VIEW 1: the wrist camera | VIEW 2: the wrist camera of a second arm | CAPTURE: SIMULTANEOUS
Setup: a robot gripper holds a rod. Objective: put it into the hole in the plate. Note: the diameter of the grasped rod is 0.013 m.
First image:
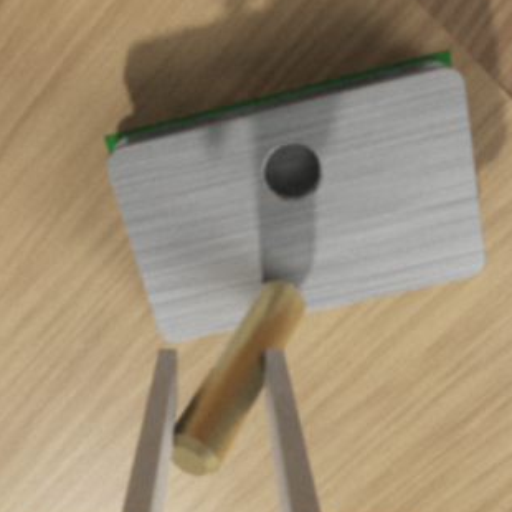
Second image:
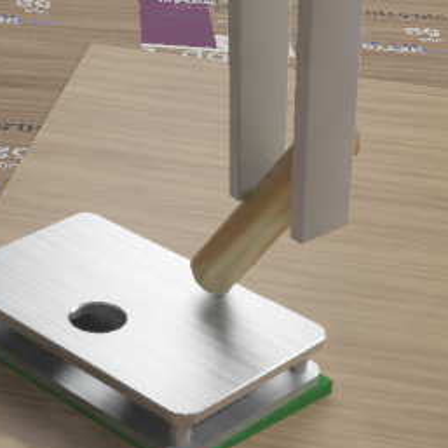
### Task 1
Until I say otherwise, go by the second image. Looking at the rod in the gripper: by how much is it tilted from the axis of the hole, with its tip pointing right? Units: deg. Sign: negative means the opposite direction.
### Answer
-30
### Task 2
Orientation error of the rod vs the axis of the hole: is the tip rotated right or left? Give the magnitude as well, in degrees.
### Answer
30 deg left
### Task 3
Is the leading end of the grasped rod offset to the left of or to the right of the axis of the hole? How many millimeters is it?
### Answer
27.3 mm right
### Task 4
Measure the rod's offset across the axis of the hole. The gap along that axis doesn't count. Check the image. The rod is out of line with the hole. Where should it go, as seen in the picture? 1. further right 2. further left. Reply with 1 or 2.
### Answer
2
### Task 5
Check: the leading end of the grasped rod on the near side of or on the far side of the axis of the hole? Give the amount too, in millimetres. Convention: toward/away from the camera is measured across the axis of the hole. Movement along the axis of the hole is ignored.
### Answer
17.7 mm to the far side
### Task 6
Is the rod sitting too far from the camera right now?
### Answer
Yes
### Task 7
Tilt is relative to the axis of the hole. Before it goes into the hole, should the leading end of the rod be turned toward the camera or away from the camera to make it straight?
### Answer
toward
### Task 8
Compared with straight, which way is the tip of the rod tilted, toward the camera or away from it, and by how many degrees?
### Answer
Away from the camera, 12°
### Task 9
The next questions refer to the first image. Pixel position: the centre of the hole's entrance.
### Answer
(292,172)
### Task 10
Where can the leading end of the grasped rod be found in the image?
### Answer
(285,295)
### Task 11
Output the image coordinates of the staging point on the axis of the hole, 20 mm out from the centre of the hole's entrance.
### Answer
(301,195)
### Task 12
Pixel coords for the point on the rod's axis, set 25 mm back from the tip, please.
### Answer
(246,361)
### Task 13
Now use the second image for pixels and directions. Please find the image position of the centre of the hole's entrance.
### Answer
(97,317)
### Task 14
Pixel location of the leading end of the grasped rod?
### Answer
(206,279)
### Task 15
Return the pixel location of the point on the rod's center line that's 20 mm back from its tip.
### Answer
(252,229)
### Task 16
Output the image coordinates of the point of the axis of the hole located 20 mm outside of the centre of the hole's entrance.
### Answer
(100,246)
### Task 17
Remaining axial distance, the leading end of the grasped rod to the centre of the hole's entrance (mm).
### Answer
2.6 mm
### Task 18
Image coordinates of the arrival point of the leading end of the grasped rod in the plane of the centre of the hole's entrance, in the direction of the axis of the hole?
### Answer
(205,287)
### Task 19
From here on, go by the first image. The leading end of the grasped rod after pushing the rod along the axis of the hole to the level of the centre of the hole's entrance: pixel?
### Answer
(284,291)
